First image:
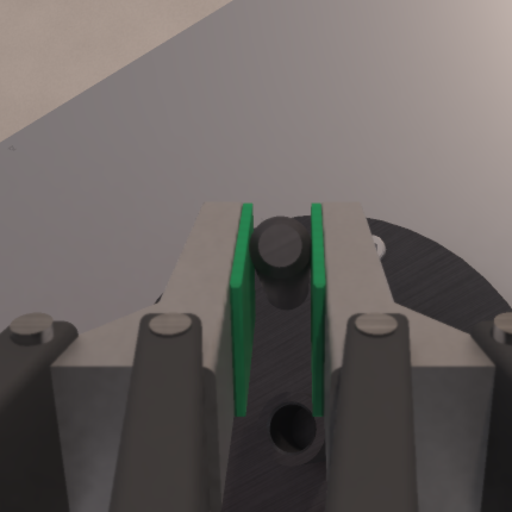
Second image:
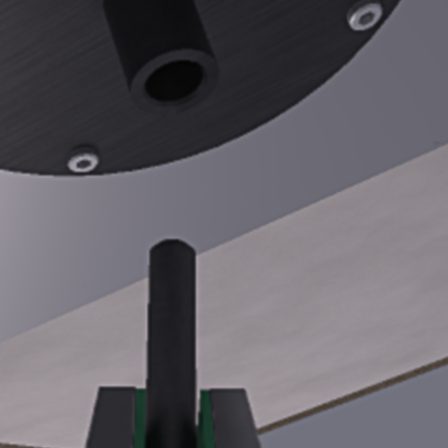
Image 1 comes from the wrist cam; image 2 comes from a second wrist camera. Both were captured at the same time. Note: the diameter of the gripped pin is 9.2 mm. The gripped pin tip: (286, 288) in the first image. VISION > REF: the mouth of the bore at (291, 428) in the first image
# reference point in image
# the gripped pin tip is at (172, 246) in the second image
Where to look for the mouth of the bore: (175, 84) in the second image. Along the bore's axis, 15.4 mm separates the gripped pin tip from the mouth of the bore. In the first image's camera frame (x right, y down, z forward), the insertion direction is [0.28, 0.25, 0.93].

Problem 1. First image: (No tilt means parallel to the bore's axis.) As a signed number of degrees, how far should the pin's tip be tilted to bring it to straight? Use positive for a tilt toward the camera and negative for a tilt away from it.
+17°

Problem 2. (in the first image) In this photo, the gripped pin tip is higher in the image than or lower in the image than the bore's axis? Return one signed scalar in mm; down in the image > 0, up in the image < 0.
-27.9

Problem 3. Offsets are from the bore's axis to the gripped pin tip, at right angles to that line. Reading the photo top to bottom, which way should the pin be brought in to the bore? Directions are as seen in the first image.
Toward the bottom
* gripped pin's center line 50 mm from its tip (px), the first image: (280, 249)
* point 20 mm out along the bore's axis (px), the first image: (260, 428)
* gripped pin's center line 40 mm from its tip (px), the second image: (170, 445)
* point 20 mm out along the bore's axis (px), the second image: (210, 184)
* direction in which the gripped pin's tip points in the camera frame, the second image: [-0.02, -0.92, 0.39]
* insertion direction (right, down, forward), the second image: [-0.30, -0.91, 0.30]
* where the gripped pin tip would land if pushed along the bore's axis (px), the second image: (151, 181)
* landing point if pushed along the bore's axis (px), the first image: (307, 298)

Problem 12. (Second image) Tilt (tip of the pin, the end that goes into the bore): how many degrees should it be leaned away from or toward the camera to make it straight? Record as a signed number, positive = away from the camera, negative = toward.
-6°

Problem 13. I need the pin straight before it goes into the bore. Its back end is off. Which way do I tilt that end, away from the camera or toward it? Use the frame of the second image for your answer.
Away from the camera.

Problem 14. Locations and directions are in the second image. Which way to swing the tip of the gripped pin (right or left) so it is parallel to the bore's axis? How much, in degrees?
left, 15°

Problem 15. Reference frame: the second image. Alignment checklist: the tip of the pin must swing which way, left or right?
left
